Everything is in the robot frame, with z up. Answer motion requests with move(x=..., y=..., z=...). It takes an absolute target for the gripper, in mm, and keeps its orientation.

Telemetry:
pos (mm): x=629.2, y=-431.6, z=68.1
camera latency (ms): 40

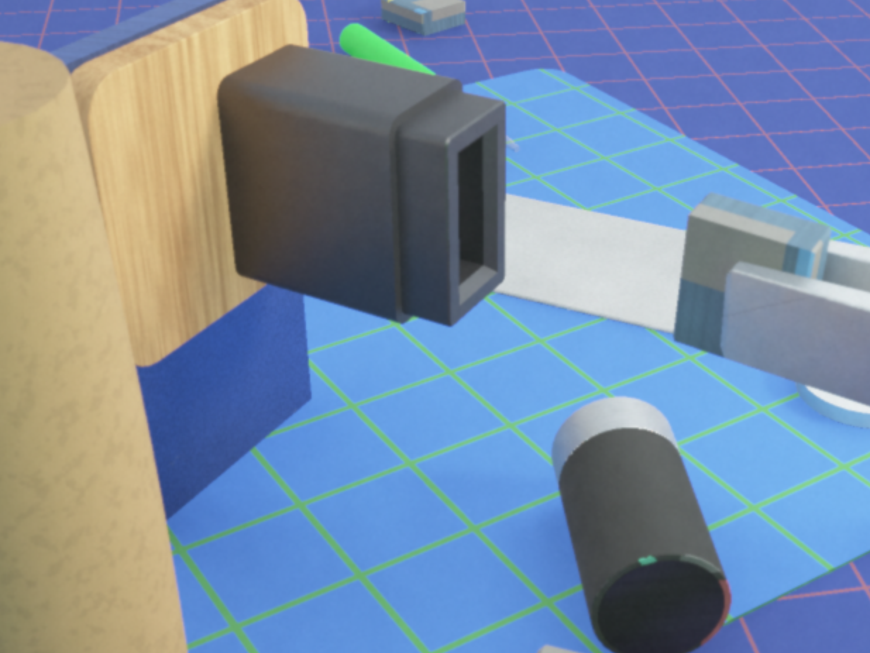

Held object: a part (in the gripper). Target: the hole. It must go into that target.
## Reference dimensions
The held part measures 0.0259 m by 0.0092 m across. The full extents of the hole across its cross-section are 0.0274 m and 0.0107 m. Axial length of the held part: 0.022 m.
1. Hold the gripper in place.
move(x=629.2, y=-431.6, z=68.1)
